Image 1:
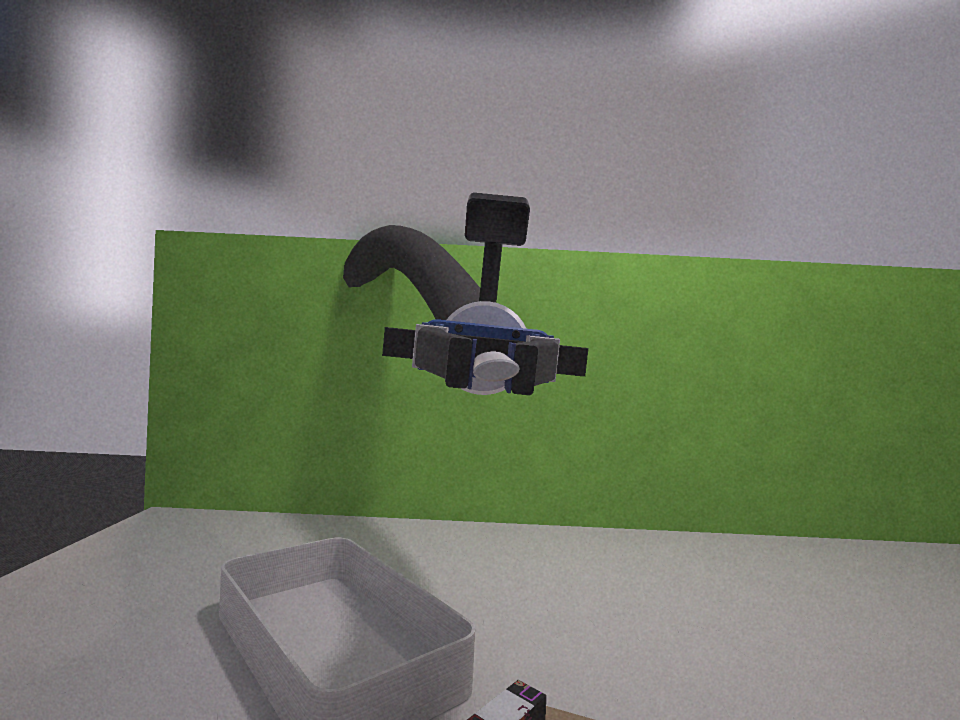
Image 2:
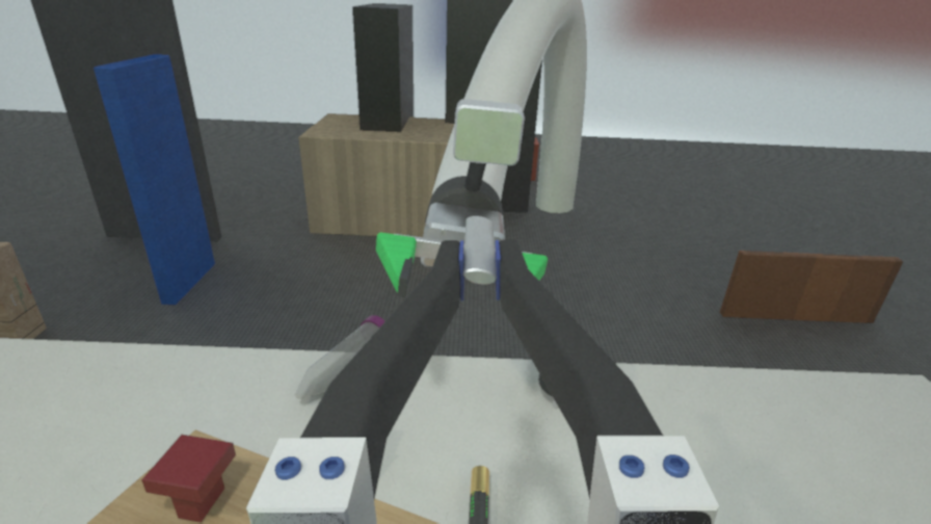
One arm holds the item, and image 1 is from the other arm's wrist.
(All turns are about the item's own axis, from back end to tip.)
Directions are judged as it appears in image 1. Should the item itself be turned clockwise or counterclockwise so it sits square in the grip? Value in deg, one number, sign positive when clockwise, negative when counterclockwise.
11
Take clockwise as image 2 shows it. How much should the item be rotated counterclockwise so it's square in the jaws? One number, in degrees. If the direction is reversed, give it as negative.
11
